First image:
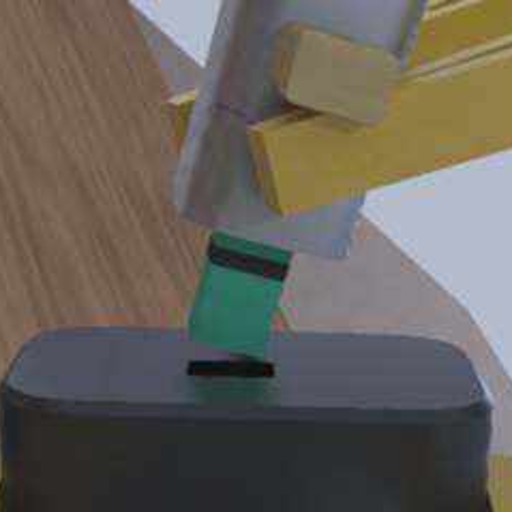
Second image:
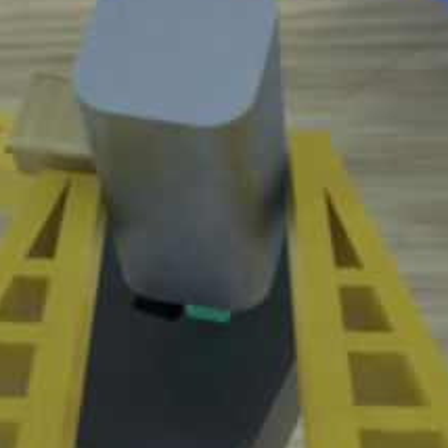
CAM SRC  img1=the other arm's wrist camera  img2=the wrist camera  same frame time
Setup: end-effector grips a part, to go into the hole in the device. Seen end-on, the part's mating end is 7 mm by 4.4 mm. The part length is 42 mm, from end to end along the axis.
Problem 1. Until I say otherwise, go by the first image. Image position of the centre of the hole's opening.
(230, 368)
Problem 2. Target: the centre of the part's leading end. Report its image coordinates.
(223, 343)
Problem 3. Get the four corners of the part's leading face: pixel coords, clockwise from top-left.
(185, 327), (255, 344), (262, 358), (190, 341)
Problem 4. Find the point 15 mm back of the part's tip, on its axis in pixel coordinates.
(268, 186)
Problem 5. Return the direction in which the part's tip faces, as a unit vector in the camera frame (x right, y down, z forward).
[-0.29, 0.88, 0.38]
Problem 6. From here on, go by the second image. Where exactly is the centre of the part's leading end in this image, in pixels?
(215, 292)
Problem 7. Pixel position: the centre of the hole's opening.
(168, 289)
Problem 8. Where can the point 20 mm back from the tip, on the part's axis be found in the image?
(199, 189)
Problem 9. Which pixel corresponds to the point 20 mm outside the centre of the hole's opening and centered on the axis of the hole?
(169, 150)
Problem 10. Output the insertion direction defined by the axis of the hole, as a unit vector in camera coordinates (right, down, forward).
[-0.07, 0.68, 0.73]
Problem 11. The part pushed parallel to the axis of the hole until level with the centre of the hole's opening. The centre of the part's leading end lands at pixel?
(215, 298)
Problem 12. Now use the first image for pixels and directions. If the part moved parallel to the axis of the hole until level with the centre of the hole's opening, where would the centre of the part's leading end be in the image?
(223, 354)
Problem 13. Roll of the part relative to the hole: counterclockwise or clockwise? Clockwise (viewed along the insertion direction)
counterclockwise
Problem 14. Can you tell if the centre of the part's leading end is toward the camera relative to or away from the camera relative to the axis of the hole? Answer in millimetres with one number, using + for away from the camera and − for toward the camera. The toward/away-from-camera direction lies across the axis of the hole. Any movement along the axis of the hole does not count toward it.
5
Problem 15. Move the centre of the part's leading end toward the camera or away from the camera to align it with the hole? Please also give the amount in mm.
5 mm toward
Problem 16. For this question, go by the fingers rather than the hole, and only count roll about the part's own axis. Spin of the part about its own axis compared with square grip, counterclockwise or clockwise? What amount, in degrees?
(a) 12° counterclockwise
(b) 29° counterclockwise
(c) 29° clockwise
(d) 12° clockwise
d
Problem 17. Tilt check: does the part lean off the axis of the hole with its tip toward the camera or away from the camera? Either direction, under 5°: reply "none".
none
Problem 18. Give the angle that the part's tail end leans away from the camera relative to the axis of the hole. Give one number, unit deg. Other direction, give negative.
-1
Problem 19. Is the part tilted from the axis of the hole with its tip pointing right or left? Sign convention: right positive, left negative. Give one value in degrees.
-15
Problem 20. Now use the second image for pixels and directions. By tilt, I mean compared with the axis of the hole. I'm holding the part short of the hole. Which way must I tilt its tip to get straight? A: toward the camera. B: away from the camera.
A
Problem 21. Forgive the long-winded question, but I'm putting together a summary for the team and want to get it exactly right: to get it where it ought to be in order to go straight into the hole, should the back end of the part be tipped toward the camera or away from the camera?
Away
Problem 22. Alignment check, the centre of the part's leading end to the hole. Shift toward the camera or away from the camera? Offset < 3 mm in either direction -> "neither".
neither
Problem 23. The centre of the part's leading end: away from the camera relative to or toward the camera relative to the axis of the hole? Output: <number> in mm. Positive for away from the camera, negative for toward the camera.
-1
